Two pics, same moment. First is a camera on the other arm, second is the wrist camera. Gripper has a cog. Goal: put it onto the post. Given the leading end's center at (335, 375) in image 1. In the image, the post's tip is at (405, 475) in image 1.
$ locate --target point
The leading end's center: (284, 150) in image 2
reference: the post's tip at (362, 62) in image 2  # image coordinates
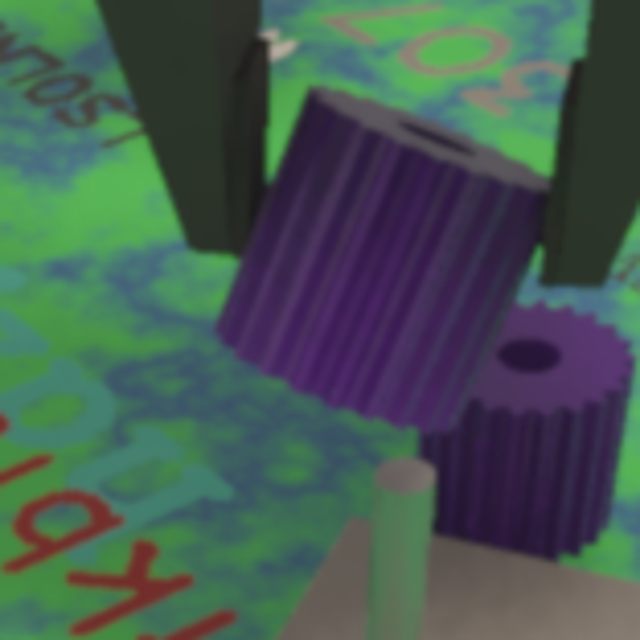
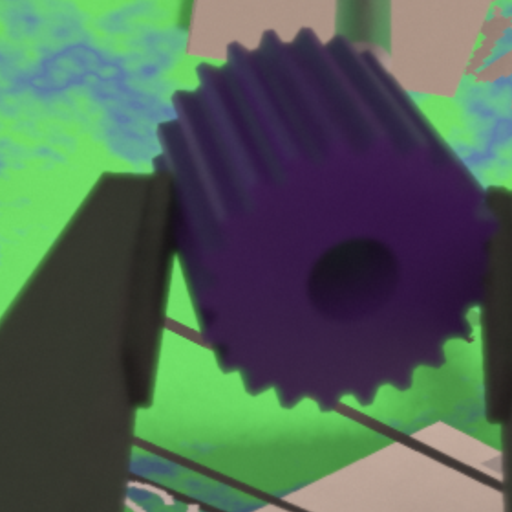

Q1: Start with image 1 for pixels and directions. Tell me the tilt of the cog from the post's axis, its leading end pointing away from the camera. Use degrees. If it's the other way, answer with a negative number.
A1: -20
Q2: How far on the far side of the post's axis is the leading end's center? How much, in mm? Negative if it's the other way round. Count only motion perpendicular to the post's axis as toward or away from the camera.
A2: 0.2
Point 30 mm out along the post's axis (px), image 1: (426, 186)
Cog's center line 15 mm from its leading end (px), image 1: (401, 219)
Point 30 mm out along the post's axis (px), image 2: (355, 324)
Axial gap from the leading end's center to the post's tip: 11.0 mm
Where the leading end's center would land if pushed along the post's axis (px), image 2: (290, 65)
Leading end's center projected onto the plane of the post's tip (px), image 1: (331, 472)
